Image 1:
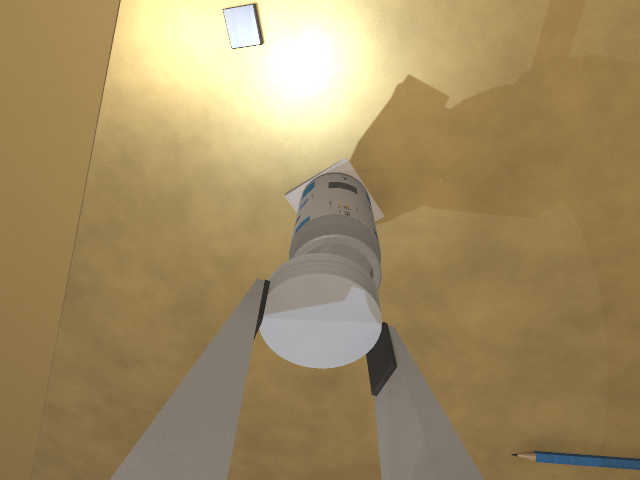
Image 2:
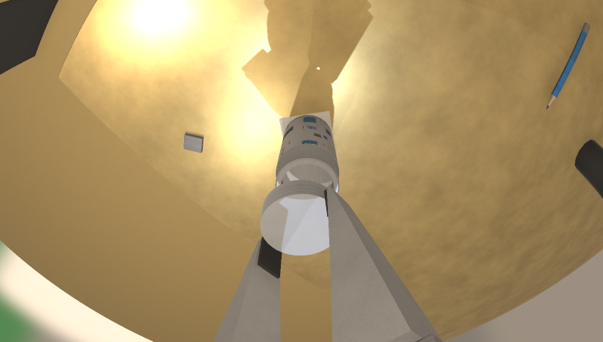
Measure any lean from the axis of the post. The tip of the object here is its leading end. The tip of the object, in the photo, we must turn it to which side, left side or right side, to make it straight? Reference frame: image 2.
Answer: right

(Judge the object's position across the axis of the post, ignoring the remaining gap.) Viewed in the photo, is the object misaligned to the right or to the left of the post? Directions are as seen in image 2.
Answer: Left

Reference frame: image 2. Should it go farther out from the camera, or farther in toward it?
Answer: Farther in toward the camera, 5.1 mm.

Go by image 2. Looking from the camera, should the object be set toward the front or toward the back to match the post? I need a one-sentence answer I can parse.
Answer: It should be set toward the front.

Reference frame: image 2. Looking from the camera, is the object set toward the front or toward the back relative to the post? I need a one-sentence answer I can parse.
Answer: It is set toward the back.
